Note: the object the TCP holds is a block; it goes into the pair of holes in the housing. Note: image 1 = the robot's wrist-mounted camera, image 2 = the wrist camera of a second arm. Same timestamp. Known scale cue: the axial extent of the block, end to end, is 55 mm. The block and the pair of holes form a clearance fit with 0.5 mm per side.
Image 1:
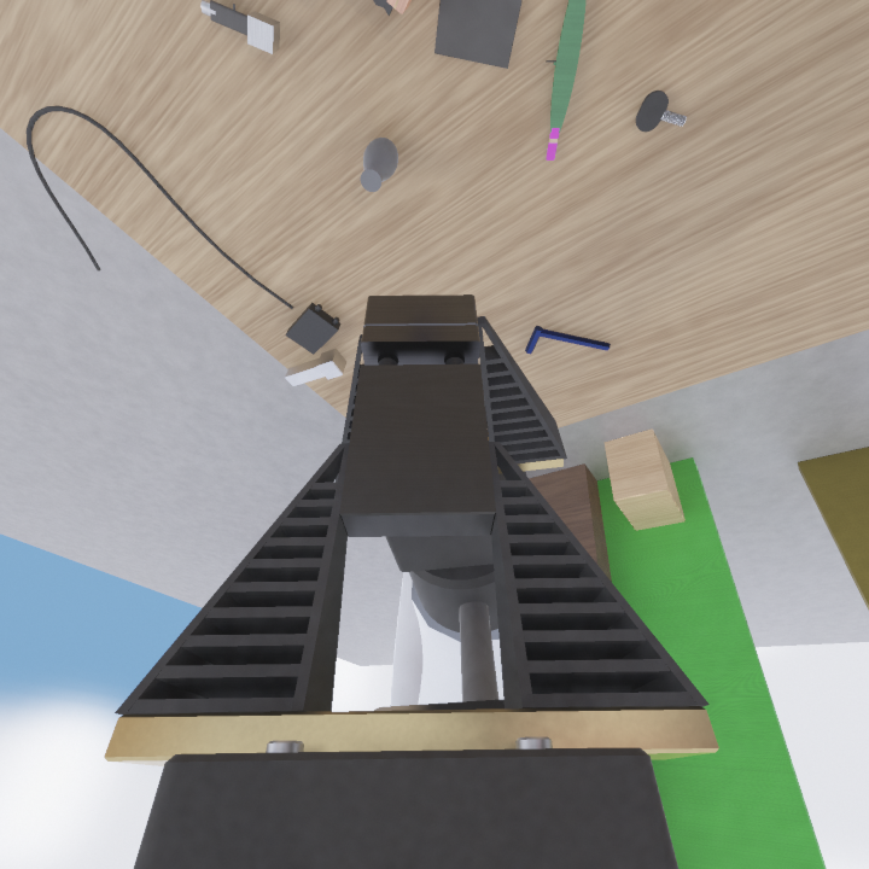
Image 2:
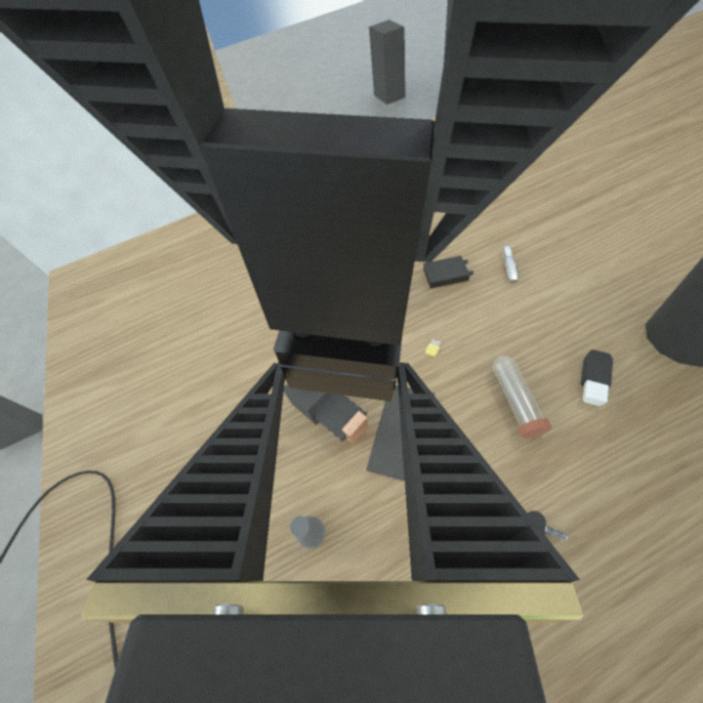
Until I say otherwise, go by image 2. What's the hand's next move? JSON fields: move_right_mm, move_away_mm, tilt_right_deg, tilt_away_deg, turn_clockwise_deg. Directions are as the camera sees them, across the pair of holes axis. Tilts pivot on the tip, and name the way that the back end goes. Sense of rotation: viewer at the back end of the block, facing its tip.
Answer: {"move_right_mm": 0.0, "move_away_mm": 0.0, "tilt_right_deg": 0, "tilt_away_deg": 0, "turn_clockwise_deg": 0}
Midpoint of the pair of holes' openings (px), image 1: (421, 360)
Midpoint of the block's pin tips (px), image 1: (421, 362)
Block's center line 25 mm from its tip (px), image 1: (420, 426)
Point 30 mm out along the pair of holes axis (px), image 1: (420, 437)
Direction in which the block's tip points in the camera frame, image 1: [-0.01, -0.78, 0.63]
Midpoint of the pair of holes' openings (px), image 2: (339, 336)
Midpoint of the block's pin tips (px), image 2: (339, 334)
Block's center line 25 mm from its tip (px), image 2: (333, 270)
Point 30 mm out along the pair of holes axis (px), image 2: (331, 257)
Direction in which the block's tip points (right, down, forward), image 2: [0.02, 0.53, 0.85]
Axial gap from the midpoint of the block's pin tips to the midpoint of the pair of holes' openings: 0.001 m
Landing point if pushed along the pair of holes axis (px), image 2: (339, 336)
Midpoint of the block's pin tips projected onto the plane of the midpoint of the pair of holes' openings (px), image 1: (421, 360)

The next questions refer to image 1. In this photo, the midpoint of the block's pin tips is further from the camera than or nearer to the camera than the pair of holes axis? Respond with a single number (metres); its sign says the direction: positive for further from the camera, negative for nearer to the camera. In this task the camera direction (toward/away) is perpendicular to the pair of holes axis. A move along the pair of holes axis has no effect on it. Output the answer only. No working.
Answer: 0.000
